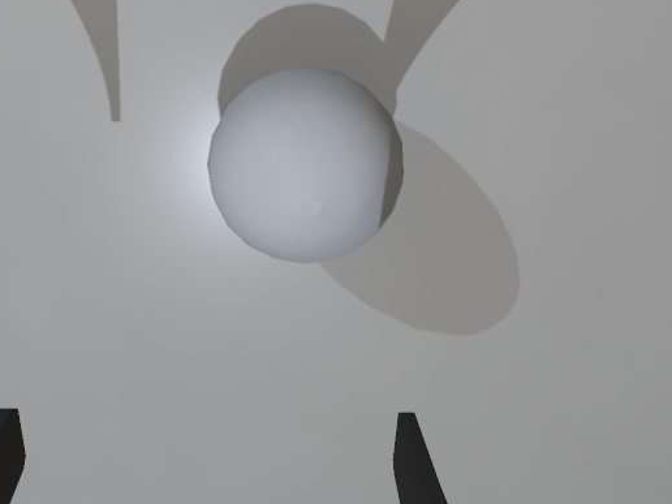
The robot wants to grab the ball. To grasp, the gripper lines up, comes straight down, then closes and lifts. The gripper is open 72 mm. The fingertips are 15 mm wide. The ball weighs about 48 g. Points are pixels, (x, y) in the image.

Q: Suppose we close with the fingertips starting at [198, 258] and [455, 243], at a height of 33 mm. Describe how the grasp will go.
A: It slips out as the fingers close.
